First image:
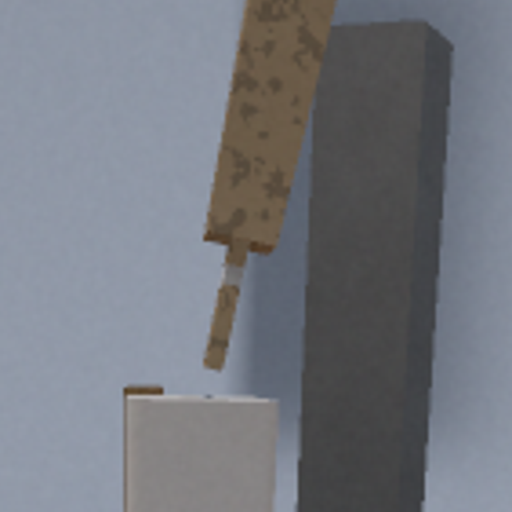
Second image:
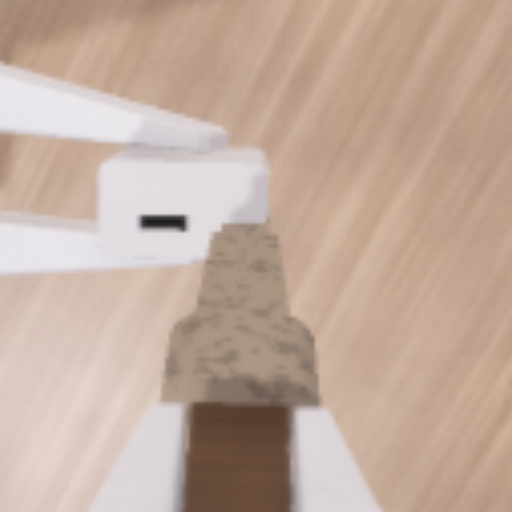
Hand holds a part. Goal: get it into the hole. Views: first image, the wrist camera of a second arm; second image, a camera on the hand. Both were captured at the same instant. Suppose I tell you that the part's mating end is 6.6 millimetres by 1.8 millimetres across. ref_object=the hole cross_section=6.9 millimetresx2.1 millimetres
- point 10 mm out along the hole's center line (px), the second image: [158, 231]
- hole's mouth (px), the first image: [217, 398]
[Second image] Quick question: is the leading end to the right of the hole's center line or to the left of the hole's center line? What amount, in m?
right, 0.0119 m
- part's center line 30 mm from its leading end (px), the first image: [276, 66]
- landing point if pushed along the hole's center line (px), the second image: [245, 226]
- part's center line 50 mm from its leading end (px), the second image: [241, 366]
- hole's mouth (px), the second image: [163, 222]
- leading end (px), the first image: [212, 368]
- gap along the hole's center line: 0.0028 m
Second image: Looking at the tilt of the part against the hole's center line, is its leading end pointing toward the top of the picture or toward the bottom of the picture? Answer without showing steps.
up
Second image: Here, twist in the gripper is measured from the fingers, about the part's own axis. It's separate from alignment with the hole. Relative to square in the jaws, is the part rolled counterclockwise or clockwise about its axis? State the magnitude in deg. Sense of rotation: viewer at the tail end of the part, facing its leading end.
0.0°
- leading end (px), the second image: [245, 229]
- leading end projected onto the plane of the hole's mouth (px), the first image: [211, 396]
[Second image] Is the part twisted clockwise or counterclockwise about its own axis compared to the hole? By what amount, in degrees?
clockwise, 0.4°
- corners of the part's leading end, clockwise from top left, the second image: [222, 222], [268, 223], [268, 235], [221, 234]
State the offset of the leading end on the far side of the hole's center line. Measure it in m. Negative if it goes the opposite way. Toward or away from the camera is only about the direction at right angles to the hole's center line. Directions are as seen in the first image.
0.0119
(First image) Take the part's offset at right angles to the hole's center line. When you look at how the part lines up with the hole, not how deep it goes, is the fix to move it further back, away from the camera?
No
